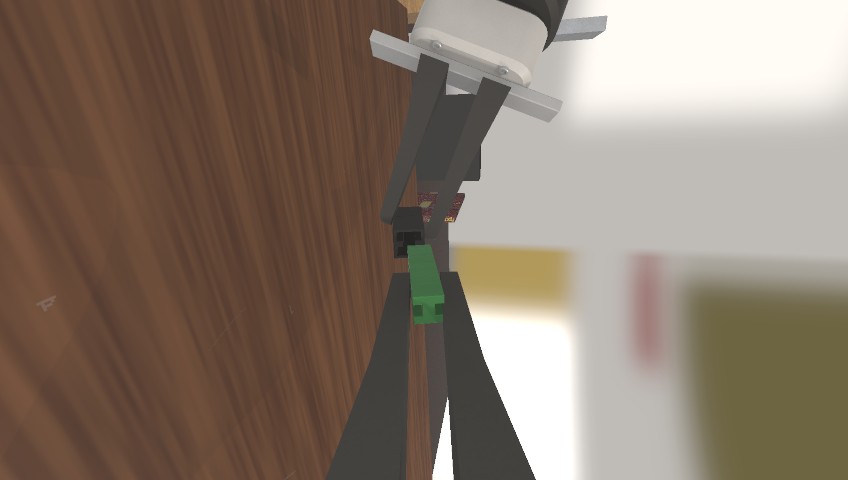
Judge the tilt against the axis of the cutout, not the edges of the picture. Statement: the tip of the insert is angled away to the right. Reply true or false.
false

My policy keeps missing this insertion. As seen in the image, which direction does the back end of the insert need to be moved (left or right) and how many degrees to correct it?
Left, 2 degrees

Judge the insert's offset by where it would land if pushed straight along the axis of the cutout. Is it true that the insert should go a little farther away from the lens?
No

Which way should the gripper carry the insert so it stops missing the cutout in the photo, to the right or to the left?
It should carry it to the left.
